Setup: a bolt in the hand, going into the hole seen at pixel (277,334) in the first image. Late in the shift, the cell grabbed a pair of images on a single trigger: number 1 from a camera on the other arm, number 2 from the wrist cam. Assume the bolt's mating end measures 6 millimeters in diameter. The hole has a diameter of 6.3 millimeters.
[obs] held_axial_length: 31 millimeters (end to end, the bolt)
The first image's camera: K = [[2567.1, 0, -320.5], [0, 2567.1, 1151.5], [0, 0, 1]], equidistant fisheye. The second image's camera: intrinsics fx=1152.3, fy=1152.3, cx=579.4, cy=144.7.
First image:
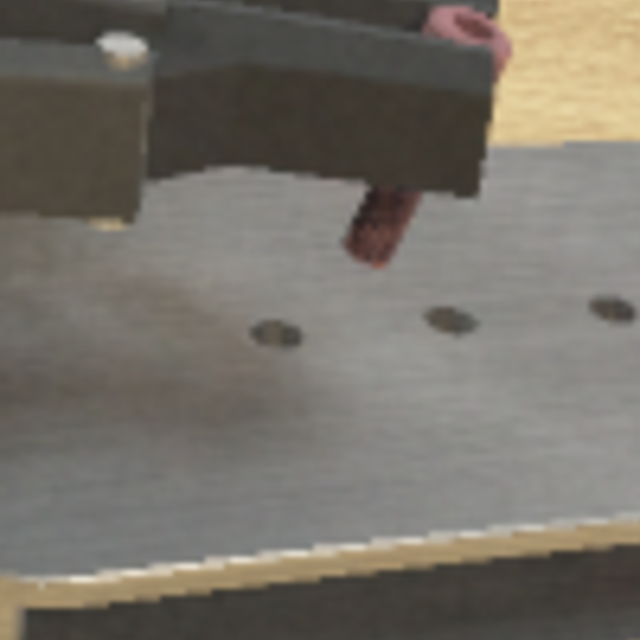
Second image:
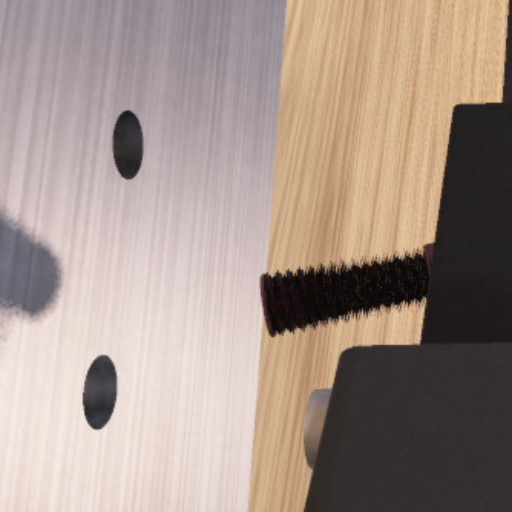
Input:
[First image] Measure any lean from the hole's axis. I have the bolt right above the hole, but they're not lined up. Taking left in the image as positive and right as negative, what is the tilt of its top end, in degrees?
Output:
-15.2°

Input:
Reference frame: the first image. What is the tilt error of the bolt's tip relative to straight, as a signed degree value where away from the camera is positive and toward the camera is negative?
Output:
+3.9°

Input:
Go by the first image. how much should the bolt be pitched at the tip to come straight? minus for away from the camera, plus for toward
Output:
+3.9°

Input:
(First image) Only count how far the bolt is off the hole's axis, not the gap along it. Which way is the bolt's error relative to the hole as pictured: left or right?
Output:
Right

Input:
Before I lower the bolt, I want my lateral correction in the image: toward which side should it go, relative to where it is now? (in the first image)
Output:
The left.

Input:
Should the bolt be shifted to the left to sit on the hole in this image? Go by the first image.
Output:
Yes
